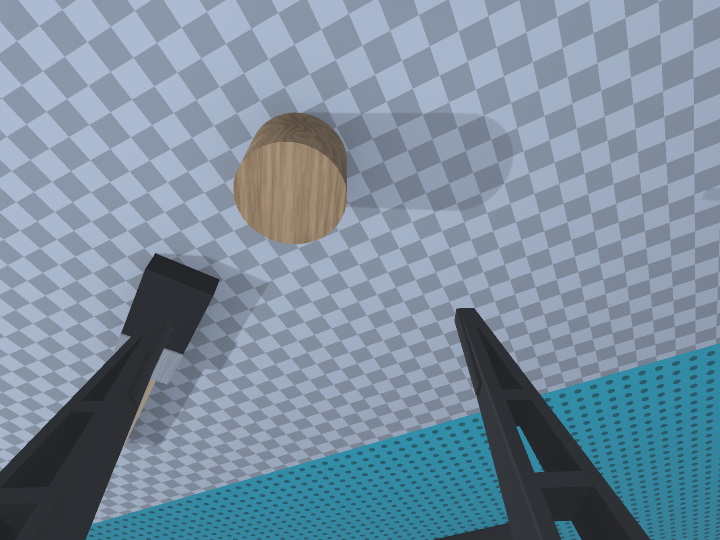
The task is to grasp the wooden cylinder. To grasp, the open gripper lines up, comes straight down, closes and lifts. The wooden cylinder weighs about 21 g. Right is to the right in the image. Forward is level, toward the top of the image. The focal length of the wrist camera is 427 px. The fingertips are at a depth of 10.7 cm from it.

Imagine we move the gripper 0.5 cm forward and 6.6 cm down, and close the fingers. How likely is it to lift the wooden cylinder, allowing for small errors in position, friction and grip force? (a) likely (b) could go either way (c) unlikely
a
